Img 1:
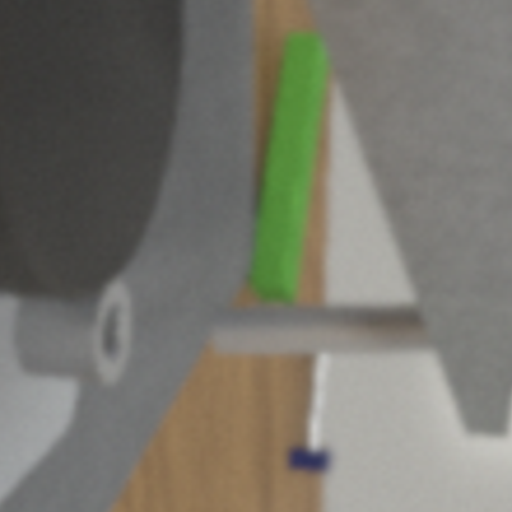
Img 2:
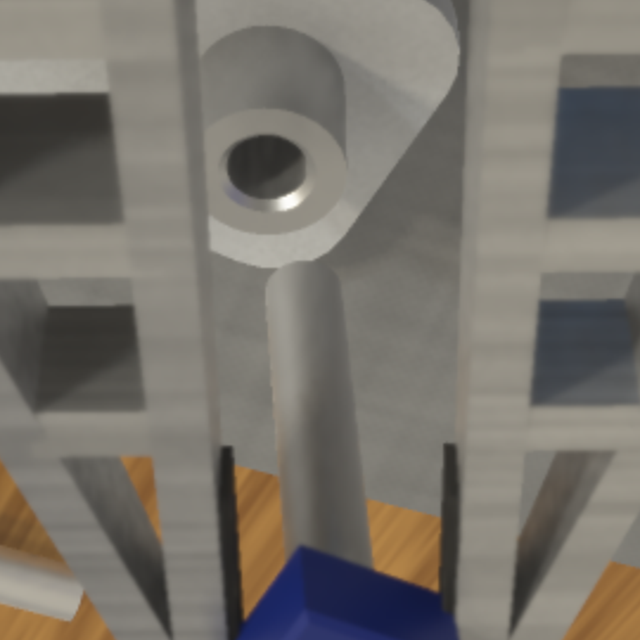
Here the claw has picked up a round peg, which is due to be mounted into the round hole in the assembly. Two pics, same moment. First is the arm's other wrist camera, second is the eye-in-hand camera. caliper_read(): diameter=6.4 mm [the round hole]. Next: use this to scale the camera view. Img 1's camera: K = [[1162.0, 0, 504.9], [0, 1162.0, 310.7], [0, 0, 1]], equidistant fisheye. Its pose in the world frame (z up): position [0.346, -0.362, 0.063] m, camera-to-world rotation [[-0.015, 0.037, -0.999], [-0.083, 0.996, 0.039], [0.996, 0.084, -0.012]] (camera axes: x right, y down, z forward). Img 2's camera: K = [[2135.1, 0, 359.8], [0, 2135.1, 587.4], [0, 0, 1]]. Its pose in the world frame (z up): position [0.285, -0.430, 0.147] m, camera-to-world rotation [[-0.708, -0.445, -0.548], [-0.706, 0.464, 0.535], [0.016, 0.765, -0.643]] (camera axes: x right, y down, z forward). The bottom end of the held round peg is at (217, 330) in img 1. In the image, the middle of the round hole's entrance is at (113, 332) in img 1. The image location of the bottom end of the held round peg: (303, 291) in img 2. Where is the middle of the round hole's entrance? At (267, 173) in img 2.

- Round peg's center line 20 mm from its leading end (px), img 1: (381, 328)
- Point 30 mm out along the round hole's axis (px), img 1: (357, 354)
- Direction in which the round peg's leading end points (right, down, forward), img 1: [-1.00, 0.02, 0.03]
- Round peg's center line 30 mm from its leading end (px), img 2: (330, 573)
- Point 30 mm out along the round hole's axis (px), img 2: (261, 451)
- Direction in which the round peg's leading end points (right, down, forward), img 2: [-0.08, -0.71, 0.70]
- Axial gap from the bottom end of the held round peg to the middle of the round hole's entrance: 12.4 mm
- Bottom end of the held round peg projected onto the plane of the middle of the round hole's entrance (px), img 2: (303, 185)
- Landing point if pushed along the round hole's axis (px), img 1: (122, 321)
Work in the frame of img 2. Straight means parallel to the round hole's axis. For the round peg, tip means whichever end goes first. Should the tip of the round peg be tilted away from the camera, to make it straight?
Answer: No
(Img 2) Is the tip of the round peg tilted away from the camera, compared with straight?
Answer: Yes
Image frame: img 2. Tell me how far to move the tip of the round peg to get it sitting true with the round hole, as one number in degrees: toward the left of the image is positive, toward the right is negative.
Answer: -3°
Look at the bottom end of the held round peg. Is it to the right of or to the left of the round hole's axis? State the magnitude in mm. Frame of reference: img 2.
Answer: Right, 2.9 mm
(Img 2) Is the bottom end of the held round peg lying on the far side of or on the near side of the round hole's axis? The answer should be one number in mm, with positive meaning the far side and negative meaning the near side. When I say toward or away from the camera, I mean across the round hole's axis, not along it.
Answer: 1.1
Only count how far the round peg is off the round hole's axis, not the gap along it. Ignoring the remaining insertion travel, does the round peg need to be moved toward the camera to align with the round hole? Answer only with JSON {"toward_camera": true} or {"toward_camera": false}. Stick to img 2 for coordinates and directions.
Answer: {"toward_camera": true}
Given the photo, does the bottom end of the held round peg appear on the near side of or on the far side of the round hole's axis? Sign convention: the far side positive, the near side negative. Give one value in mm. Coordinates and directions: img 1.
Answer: 2.8
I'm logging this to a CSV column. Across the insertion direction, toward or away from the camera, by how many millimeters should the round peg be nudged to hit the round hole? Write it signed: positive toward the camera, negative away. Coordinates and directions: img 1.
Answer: 2.8
